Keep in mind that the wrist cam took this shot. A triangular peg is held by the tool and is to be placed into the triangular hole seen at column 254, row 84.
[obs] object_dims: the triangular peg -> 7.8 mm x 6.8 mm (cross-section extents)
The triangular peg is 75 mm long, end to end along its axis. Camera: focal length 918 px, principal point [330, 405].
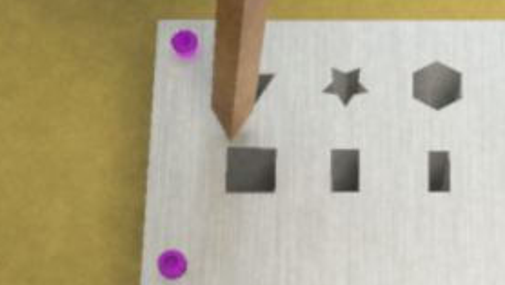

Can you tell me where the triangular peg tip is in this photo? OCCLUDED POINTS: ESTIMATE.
[231, 121]

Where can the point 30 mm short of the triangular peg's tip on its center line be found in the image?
[242, 13]

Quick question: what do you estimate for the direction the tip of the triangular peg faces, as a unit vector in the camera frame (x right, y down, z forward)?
[-0.16, 0.24, 0.96]

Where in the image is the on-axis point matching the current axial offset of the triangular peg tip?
[252, 76]

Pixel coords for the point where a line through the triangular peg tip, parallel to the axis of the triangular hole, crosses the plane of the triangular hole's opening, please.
[233, 128]

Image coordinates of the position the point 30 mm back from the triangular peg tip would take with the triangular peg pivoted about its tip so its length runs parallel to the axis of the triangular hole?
[207, 12]

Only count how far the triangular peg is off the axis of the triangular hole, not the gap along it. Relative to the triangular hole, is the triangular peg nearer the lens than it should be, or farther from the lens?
Nearer

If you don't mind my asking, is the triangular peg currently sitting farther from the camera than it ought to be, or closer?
closer

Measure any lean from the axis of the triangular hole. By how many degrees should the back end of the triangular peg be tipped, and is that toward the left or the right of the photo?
10°, toward the left.

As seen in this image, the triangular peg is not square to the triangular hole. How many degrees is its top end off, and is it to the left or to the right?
10 degrees, to the right

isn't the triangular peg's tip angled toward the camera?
no

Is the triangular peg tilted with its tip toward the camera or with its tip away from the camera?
It's tilted 2° with its tip away from the camera.
